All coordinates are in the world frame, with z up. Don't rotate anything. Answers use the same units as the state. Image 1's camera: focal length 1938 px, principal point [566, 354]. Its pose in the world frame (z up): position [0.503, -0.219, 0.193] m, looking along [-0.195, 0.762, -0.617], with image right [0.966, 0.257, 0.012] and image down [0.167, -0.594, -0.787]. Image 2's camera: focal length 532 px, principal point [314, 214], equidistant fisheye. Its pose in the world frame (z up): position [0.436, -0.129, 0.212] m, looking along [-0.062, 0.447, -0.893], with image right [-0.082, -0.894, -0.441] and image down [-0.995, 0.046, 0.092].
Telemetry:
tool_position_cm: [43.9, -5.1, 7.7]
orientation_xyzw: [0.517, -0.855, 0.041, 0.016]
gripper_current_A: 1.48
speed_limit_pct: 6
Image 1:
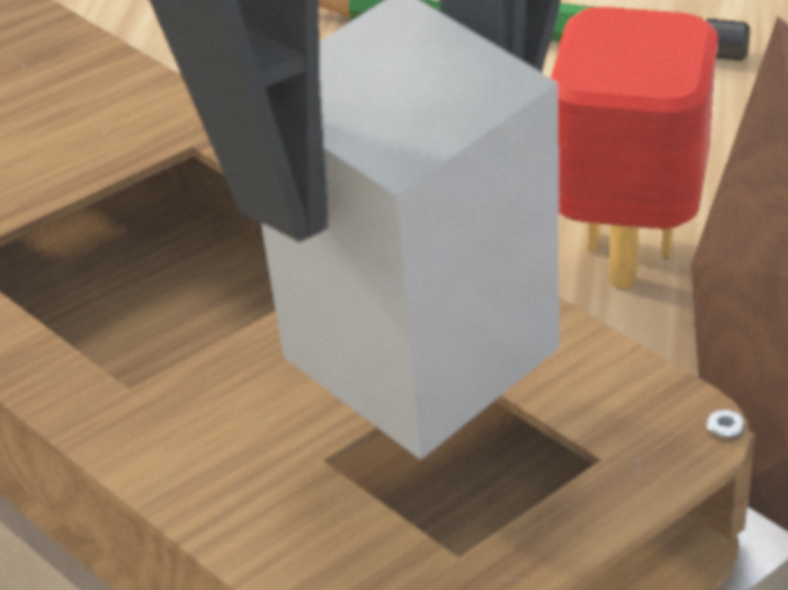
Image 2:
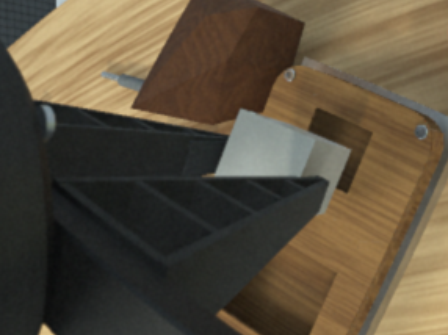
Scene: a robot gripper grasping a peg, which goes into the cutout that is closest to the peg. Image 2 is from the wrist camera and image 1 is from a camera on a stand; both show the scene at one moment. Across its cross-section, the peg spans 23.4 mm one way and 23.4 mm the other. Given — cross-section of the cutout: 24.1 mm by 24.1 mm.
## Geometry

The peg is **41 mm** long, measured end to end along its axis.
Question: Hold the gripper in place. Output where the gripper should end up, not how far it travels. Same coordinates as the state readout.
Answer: [43.9, -5.1, 7.7]

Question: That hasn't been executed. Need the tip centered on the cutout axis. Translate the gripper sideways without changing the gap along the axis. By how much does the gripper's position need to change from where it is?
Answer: [0.6, -0.4, 0.0]

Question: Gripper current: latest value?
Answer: 1.48 A
